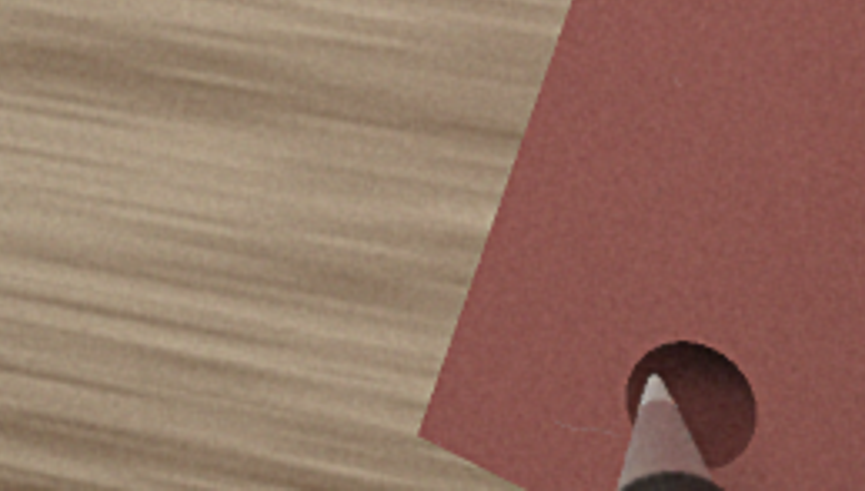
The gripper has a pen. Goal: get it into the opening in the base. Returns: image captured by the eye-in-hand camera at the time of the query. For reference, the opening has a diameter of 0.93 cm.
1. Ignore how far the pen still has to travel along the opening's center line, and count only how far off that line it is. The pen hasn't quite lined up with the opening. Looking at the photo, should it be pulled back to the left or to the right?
It should be pulled back to the left.
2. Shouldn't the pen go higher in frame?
No
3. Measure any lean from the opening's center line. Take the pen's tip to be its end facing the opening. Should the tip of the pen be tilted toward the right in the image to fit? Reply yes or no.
yes
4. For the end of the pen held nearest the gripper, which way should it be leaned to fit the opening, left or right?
left
